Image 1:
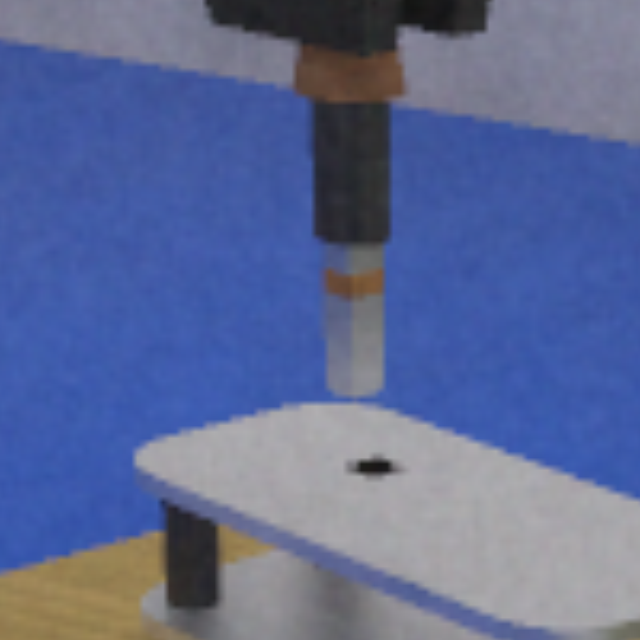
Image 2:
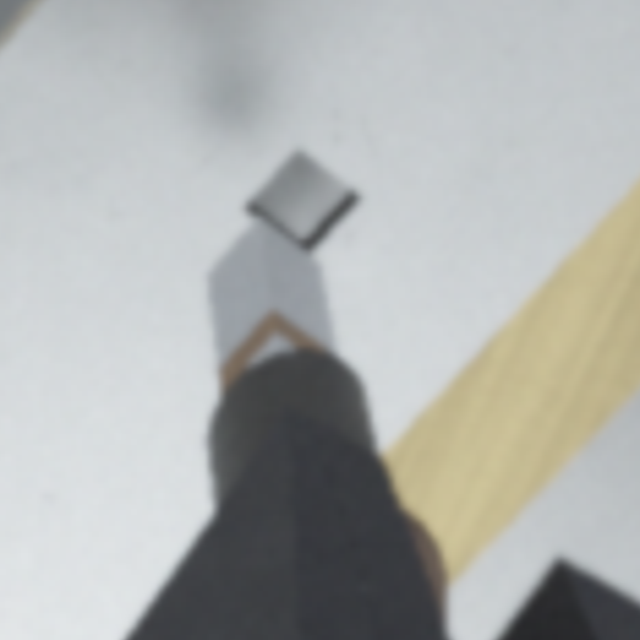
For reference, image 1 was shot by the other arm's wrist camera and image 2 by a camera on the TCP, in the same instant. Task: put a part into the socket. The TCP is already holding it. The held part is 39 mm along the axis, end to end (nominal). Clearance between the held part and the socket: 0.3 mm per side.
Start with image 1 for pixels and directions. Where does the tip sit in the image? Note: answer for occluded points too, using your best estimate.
(355, 391)
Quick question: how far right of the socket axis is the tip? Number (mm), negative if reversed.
-1.5
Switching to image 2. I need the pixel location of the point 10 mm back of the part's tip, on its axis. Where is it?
(280, 377)
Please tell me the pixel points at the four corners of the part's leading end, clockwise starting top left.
(257, 218), (309, 256), (266, 303), (215, 266)
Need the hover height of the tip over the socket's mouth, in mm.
7.7 mm
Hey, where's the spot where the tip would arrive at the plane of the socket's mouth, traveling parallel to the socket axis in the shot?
(248, 183)
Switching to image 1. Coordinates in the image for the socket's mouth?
(374, 467)
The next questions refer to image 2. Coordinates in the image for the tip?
(262, 261)
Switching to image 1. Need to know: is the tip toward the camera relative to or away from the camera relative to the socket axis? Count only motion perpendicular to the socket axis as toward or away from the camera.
Toward
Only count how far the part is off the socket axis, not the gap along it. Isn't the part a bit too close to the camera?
Yes
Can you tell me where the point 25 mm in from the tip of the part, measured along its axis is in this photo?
(349, 102)
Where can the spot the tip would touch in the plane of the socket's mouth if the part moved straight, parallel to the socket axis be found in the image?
(357, 476)
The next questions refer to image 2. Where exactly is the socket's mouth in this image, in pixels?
(302, 203)
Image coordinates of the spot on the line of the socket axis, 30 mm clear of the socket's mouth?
(380, 572)
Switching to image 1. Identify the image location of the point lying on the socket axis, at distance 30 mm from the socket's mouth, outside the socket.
(368, 127)
